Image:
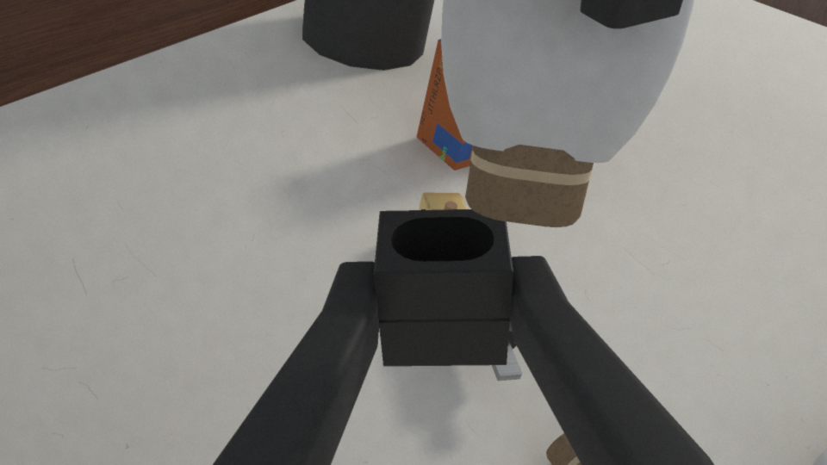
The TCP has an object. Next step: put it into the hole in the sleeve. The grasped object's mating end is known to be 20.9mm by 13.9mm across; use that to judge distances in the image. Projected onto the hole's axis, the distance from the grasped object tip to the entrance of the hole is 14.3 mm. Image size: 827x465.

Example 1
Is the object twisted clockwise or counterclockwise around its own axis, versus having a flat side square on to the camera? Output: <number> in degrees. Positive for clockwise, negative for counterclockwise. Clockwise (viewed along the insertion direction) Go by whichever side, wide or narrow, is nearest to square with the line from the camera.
-10

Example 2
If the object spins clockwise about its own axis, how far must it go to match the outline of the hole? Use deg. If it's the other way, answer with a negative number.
-2

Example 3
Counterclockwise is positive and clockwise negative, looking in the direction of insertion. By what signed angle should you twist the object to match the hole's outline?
+2°

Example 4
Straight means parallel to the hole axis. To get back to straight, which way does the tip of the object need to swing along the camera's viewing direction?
Away from the camera

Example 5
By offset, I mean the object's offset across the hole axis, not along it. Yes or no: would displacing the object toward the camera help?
No

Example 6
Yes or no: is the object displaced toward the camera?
Yes

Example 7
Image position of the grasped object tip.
(521, 209)

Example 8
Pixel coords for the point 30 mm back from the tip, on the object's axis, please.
(556, 40)

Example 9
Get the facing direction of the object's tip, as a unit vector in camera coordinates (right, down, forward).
[-0.12, 0.90, 0.41]

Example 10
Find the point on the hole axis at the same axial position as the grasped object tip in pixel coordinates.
(441, 181)

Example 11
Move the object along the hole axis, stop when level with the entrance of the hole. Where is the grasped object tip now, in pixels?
(517, 268)

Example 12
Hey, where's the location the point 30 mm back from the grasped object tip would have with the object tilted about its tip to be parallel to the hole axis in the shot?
(533, 53)

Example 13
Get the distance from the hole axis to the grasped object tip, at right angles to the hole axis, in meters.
0.0172 m
